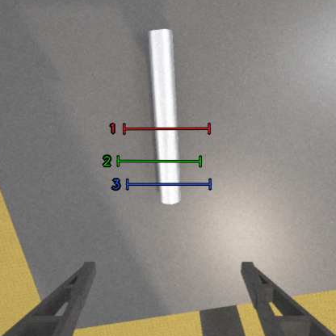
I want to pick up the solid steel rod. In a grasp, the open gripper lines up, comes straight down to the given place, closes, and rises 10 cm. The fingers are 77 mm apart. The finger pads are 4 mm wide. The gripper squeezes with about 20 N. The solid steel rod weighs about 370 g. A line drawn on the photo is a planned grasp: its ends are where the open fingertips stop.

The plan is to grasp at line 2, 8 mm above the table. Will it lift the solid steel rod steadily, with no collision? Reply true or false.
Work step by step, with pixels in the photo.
Open fingertips: (118, 161) and (200, 161)
Way in: clear.
The fingers overlap it by 12 mm from their tips.
Width at the pads: 19 mm
Once gripped, the pads press on it head-on.
Weight: about 370 g
Center of mass: (165, 122), 37 mm horizontally from the middle of where it's gripped
The pads can hold that.
Answer: true
